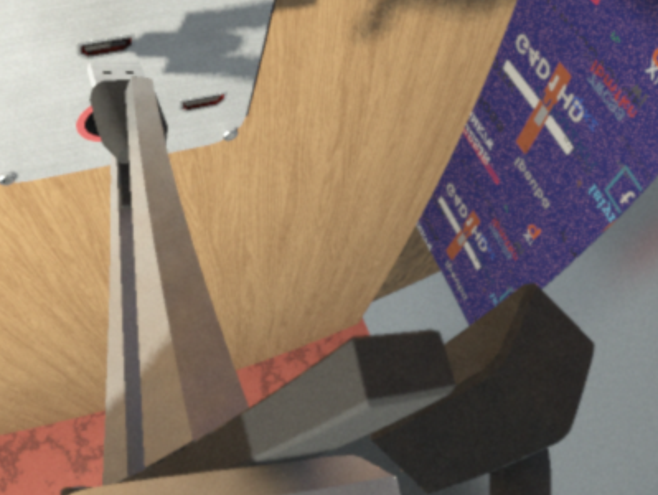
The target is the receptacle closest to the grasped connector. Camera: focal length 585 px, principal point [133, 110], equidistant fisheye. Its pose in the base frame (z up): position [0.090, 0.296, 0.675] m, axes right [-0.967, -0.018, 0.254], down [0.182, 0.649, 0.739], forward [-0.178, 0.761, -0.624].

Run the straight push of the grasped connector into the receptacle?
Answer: No. Turn the grasped connector 14° counterclockwise, as seen from its back end. Then push it straight in.

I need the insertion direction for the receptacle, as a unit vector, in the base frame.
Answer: [0.00, 0.00, -1.00]

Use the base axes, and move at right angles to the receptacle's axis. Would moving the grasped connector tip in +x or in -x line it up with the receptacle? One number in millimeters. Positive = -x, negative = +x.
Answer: 0.1

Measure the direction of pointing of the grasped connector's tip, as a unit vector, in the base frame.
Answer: [0.00, 0.00, -1.00]
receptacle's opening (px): [106, 47]
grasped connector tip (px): [112, 67]
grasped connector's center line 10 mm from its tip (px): [121, 94]
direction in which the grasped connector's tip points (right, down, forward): [-0.25, -0.74, 0.62]
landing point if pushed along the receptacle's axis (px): [106, 47]
